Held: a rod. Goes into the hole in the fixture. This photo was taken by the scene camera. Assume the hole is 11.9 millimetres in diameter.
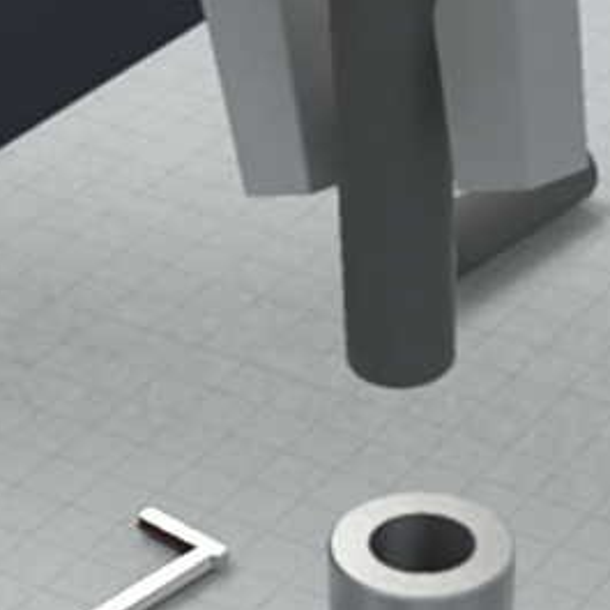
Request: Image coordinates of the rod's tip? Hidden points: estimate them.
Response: [400, 353]

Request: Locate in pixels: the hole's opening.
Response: [422, 543]

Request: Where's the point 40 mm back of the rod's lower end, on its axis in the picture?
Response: [391, 20]

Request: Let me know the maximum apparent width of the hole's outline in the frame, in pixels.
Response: 109 px

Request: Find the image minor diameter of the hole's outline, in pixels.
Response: 62 px

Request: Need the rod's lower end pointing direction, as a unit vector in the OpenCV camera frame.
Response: [0.02, 0.69, 0.73]

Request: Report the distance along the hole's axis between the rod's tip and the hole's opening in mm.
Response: 22.7 mm

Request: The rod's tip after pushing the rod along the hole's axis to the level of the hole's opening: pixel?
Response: [398, 533]

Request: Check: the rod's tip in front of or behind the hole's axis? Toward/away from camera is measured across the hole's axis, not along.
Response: Behind

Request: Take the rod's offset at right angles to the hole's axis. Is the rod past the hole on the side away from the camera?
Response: Yes

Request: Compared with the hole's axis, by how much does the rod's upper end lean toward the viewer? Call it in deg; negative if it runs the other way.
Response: +9.2
